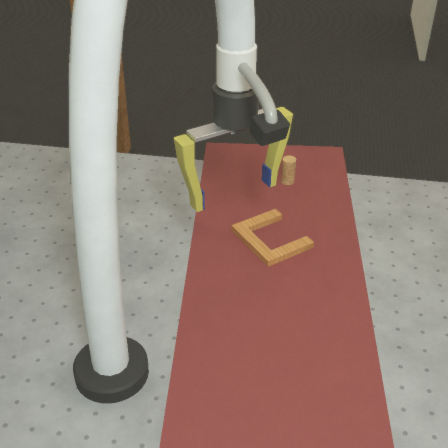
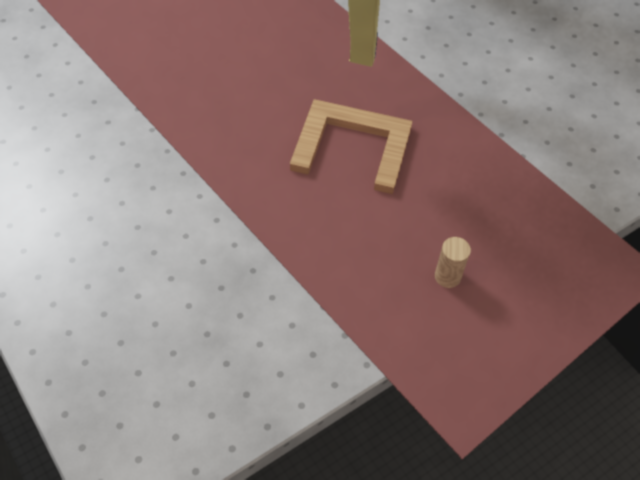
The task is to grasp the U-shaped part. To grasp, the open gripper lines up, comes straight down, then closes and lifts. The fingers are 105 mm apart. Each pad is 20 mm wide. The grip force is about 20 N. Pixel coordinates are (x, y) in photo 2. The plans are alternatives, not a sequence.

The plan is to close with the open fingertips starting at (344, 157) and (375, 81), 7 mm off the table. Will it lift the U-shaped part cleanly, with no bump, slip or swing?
Yes

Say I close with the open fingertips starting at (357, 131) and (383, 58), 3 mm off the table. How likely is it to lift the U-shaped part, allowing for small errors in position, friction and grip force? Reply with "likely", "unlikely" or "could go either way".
likely

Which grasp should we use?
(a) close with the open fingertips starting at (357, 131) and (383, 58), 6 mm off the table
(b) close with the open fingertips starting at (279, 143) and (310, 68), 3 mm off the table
(a)
